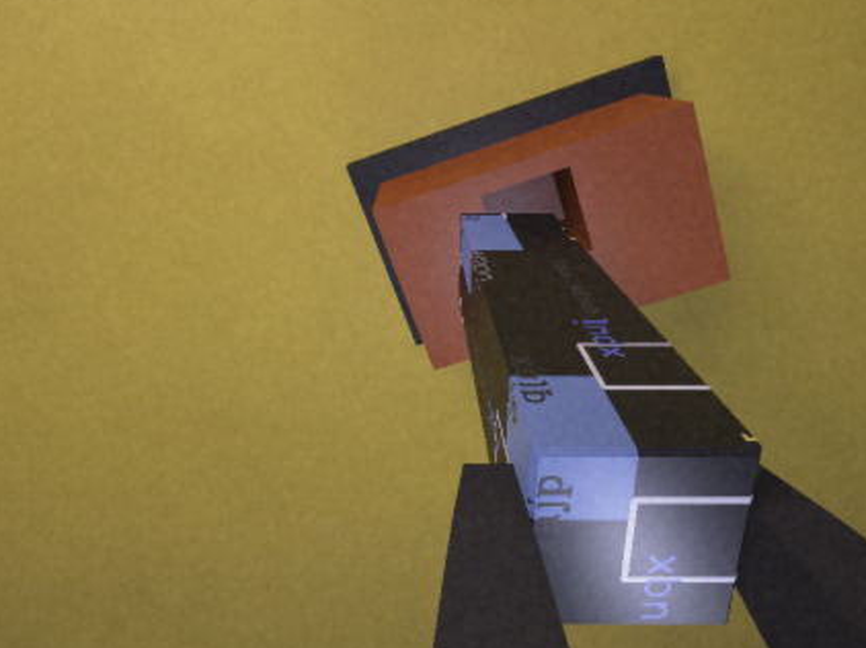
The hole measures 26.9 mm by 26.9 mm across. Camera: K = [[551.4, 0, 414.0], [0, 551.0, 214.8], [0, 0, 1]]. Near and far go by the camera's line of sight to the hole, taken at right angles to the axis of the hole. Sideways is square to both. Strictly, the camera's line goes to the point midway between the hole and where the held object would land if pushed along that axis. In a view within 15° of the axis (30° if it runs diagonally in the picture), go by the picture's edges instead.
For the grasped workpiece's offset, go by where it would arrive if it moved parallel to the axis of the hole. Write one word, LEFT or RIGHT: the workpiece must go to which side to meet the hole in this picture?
RIGHT
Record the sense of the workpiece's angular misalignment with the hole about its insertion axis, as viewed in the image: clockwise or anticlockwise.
clockwise
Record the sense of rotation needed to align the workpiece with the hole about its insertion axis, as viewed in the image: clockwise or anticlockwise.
anticlockwise
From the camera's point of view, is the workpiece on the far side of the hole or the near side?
The far side
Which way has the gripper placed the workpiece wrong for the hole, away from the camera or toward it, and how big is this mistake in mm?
Away from the camera, 3.4 mm.
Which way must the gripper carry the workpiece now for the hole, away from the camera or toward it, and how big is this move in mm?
Toward the camera, 3.4 mm.
